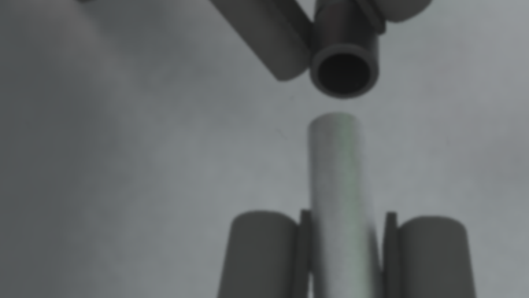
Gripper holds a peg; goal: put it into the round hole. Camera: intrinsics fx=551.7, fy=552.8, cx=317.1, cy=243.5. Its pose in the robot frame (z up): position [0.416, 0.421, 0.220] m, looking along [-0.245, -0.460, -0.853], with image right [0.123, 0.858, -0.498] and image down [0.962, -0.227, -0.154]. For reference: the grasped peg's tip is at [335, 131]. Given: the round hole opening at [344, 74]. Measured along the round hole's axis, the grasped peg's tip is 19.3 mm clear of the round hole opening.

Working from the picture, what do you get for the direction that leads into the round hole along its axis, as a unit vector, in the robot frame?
[-0.94, 0.00, -0.33]
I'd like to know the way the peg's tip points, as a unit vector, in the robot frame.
[-0.95, -0.08, -0.29]
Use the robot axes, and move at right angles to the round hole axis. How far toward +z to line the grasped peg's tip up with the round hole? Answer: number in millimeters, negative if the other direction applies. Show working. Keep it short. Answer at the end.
Move to the right ≈ 1.3 mm, along [0.17, 0.86, -0.48]
Move away from the viewer ≈ 3.5 mm, along [0.29, -0.51, -0.81]
z: 1.3 × -0.48 + 3.5 × -0.81 = -3.5 mm
Answer: -3.5
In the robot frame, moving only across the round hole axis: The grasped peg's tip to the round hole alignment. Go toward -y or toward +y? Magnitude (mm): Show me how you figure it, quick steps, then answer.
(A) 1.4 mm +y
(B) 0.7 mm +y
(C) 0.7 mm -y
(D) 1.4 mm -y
Move to the right ≈ 1.3 mm, along [0.17, 0.86, -0.48]
Move away from the viewer ≈ 3.5 mm, along [0.29, -0.51, -0.81]
y: 1.3 × 0.86 + 3.5 × -0.51 = -0.7 mm
Answer: C
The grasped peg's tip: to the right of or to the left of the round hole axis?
Left
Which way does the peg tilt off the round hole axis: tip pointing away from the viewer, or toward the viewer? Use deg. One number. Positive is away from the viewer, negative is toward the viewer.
0
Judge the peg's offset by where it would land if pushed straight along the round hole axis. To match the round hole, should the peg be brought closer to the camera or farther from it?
Farther
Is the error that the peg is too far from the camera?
No
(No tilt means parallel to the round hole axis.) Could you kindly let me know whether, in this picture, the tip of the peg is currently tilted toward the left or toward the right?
The tip is tilted toward the left.
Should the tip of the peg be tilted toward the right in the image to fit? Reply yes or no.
yes
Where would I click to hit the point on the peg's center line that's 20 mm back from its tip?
[341, 218]
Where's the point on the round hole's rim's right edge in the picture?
[370, 75]
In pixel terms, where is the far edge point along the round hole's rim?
[343, 94]
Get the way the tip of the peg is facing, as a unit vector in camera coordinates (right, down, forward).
[-0.04, -0.85, 0.52]
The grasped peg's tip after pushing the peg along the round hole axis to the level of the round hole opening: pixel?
[338, 61]
